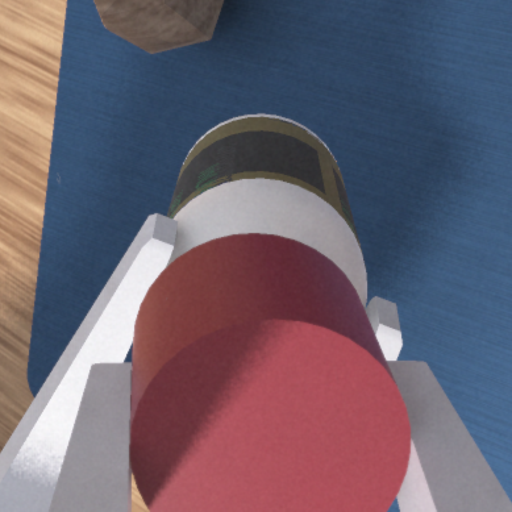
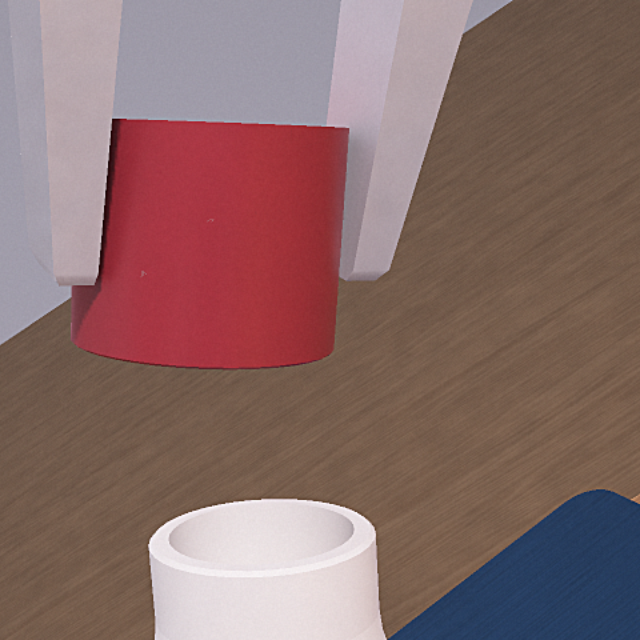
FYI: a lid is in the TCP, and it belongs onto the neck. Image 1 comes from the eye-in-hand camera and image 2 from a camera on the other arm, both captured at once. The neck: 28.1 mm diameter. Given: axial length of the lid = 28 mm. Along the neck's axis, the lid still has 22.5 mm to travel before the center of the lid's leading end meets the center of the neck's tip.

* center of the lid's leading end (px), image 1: (250, 342)
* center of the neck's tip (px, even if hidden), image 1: (256, 357)
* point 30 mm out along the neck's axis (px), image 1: (254, 445)
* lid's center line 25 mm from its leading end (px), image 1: (267, 436)
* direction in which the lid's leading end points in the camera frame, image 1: [0.00, -0.27, 0.96]
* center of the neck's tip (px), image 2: (260, 531)
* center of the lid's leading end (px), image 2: (201, 342)
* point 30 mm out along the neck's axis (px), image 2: (243, 291)
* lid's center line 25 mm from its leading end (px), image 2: (210, 145)
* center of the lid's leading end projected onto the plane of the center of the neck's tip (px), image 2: (214, 508)
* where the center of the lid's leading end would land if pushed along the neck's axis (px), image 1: (252, 287)
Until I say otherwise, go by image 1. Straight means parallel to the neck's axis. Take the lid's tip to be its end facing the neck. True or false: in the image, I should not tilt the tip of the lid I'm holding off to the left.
True
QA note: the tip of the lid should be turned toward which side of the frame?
Right
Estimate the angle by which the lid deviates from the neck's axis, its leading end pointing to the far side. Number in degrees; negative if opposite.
-4
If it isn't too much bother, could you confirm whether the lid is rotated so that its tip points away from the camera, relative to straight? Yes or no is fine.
No
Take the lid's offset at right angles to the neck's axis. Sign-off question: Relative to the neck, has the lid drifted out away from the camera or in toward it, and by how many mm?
In toward the camera, 12.2 mm
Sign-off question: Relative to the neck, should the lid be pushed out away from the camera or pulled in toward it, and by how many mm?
Out away from the camera, 12.2 mm
